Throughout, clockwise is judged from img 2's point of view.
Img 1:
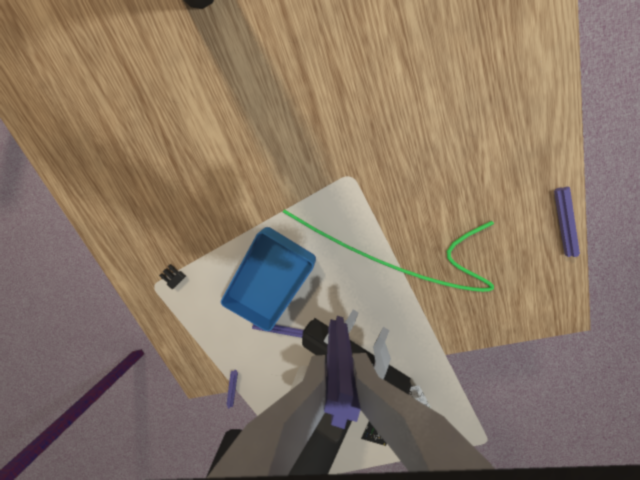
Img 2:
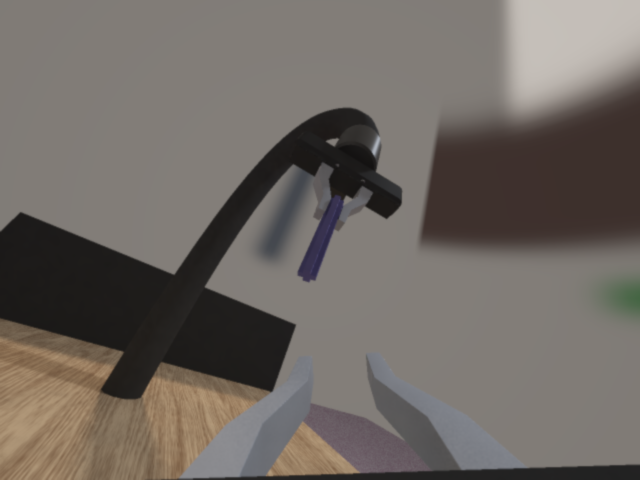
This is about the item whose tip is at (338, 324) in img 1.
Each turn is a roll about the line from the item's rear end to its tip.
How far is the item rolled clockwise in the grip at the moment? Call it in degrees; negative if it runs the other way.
-19

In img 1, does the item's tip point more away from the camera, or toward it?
Away
